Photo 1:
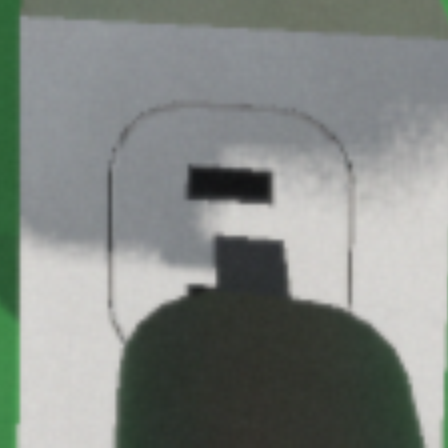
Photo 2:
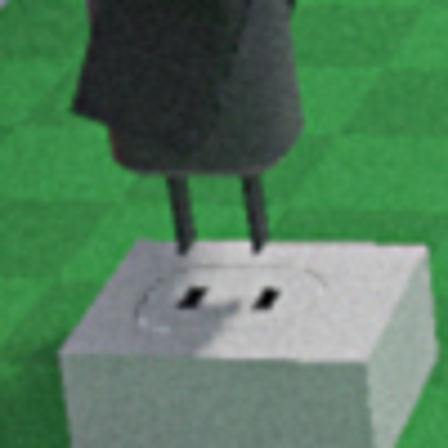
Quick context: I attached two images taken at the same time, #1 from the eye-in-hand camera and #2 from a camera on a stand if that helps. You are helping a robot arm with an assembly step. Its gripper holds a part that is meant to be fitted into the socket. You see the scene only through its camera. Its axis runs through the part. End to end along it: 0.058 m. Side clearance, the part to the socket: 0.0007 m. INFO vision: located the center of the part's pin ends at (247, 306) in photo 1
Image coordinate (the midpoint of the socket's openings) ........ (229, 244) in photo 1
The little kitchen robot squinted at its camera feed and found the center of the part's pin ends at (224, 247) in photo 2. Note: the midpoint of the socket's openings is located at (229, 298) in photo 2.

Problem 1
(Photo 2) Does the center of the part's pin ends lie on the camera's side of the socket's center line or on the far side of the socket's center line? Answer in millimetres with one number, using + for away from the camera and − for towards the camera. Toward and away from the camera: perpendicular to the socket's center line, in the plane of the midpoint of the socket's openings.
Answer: 1.1
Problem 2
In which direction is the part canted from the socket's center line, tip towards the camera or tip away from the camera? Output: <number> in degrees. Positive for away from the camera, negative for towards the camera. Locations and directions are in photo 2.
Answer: 1
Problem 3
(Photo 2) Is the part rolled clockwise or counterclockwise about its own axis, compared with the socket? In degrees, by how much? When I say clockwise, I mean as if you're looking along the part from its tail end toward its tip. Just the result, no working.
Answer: 0°
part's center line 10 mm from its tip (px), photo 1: (254, 387)
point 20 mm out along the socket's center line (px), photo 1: (245, 403)
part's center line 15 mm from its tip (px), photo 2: (211, 165)
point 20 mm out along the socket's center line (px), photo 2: (216, 187)
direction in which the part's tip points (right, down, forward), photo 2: [0.12, 0.92, 0.37]
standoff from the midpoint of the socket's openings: 8.7 mm
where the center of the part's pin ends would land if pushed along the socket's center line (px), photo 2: (230, 295)
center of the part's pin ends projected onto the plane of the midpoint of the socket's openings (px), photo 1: (240, 243)
